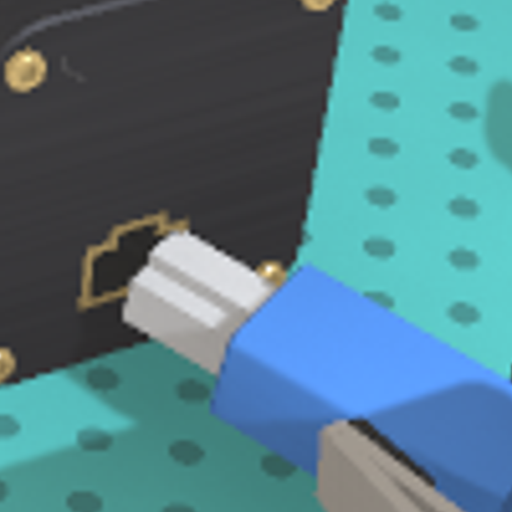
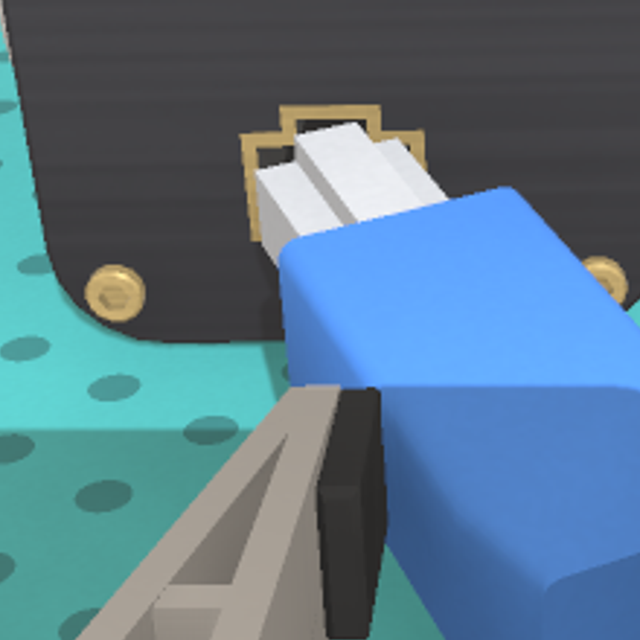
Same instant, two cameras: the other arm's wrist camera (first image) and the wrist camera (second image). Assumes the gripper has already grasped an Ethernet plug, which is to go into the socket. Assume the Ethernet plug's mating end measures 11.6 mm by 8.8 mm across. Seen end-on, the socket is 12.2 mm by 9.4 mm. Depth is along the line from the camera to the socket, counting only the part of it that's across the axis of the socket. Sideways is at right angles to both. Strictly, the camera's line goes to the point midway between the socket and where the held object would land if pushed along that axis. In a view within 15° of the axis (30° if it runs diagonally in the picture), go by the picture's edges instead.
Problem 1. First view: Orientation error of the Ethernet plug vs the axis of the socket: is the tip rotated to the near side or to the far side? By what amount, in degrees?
21° to the near side
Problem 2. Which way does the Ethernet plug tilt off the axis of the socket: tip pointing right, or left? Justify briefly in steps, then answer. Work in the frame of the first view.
Tip at [152, 273]
30 mm back along its center line: [362, 399]
If it were straight, that would be at [290, 427]
The difference has a component of 74.3 px right
At about 8.68 px/mm, that's 74.3 / 8.68 = 8.6 mm
Its tail end leans asin(8.6 / 30) = 17° that way, so its tip points left
Final answer: left
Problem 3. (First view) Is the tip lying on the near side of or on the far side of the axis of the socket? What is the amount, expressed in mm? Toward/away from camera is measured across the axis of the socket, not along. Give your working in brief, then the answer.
The first view: tip at [152, 273], socket at [133, 264]
The second view: tip at [328, 189], socket at [336, 186]
Let g be the gap along the axis, d the offset away from the first view's camera, and s the offset to the right in the first view
s ≈ 0.9 mm
In the first view it looks 2.3 mm out along the axis: 0.78 g + 0.62 d = 2.3
In the second view it looks -0.5 mm across the axis (right is positive): 0.79 d + 0.62 s = -0.5
Solving: g = 4.0 mm, d = -1.3 mm
Final answer: 1.3 mm to the near side
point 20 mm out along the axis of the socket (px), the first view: [222, 363]
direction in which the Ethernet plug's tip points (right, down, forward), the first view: [-0.81, -0.50, 0.31]
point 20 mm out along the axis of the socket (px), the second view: [309, 307]
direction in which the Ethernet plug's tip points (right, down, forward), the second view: [-0.43, -0.56, 0.71]
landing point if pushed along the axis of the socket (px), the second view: [333, 167]
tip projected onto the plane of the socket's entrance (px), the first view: [134, 254]
